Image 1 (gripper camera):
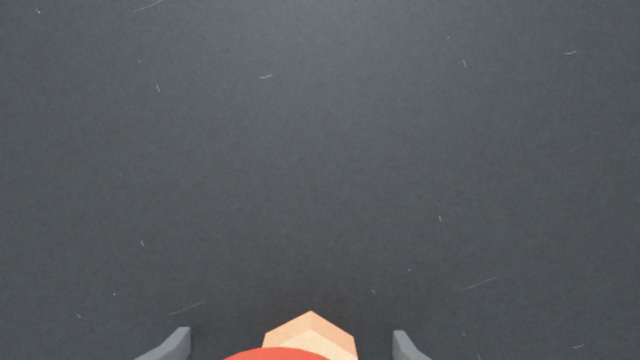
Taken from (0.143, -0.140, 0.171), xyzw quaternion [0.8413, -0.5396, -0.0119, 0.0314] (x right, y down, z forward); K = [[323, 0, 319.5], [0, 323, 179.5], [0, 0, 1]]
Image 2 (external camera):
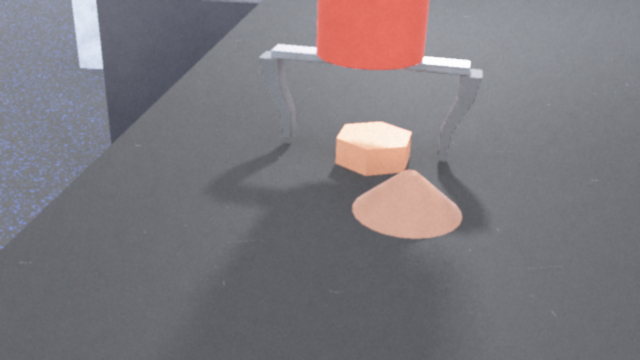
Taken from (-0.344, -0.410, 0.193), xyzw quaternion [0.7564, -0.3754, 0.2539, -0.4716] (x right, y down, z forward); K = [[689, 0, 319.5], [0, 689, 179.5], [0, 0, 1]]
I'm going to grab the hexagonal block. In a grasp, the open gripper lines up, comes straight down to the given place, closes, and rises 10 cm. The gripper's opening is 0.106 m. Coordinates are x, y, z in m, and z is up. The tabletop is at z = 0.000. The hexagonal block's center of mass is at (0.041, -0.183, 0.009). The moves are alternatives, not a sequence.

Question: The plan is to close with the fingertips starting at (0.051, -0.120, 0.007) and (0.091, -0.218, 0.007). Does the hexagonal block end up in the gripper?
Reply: No

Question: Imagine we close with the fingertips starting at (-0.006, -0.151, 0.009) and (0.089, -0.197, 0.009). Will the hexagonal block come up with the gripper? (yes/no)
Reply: yes

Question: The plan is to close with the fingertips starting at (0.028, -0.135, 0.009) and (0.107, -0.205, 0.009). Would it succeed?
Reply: No

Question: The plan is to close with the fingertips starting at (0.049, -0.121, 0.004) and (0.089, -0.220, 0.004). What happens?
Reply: A finger catches its edge, and pushes it aside.

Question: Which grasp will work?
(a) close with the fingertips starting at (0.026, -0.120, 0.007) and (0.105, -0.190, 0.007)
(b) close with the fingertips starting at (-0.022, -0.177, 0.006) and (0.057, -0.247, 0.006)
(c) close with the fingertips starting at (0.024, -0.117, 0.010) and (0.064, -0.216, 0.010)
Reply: (c)
